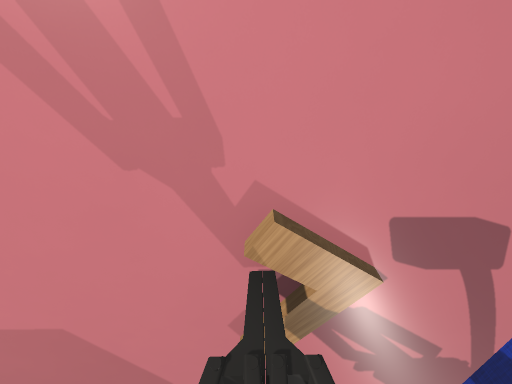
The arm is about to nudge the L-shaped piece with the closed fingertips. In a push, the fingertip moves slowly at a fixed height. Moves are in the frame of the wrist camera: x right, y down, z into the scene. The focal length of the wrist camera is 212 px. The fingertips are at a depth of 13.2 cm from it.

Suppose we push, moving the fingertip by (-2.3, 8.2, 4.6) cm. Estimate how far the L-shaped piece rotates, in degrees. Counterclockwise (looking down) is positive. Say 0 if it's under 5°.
0

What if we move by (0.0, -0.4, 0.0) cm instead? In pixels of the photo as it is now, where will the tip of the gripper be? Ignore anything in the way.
(262, 270)
